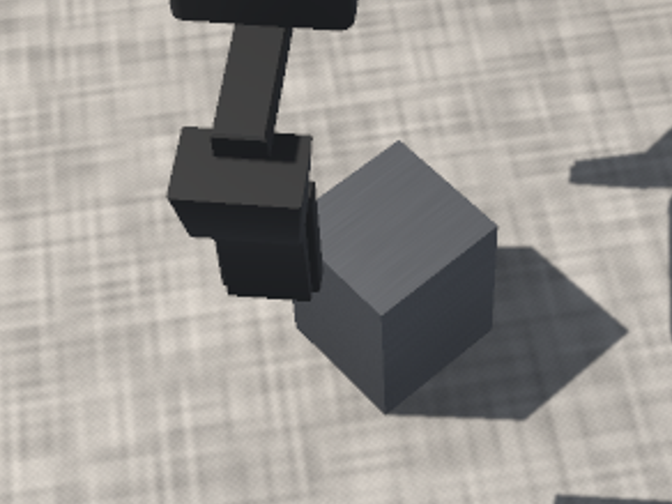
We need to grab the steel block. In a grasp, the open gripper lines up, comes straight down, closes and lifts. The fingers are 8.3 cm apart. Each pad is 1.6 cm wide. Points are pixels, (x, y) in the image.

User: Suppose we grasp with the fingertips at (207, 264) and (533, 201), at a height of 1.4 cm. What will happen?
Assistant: It slips out as the fingers close.
